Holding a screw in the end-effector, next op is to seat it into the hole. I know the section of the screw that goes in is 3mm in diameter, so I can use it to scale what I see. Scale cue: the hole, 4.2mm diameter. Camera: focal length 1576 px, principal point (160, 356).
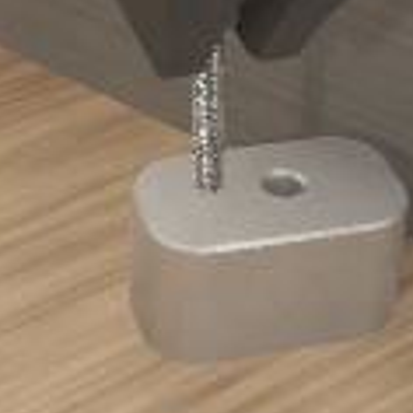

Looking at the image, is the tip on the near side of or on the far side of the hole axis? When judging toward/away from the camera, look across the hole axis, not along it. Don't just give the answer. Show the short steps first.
Tip at (207, 188), hole at (283, 182)
Gap along the axis ≈ 5.6 mm
Pushed straight in, it lands at (205, 232)
Its miss has a component of 55.1 px to the near side
Scale that way ≈ 5.53 px/mm
Offset = 55.1 / 5.53 = 10.0 mm
Answer: near side
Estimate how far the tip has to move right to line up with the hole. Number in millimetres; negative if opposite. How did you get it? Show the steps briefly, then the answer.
Tip at (207, 188), hole at (283, 182)
Gap along the axis ≈ 5.6 mm
Pushed straight in, it lands at (205, 232)
Its miss has a component of 74.2 px left
Scale that way ≈ 9.39 px/mm
Offset = 74.2 / 9.39 = 7.9 mm
Answer: 7.9
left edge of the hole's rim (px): (263, 181)
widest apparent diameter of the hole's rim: 39 px
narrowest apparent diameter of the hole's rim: 22 px
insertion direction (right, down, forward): [-0.02, 0.75, 0.66]
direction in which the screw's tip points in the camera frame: [0.02, 0.77, 0.64]
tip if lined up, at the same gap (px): (287, 139)
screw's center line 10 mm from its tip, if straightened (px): (211, 104)
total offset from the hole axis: 12.7 mm
